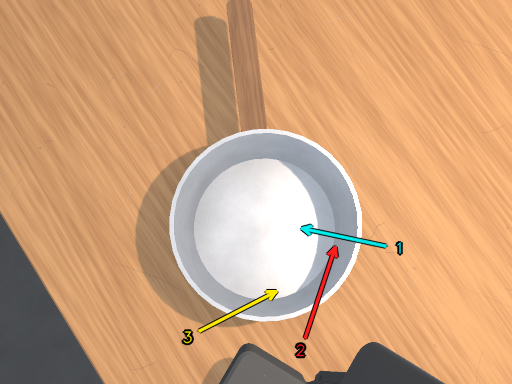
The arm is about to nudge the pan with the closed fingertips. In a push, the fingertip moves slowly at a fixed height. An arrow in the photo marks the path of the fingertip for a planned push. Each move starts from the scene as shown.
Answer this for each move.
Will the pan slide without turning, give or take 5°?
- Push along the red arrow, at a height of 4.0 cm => No
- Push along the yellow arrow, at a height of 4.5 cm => No
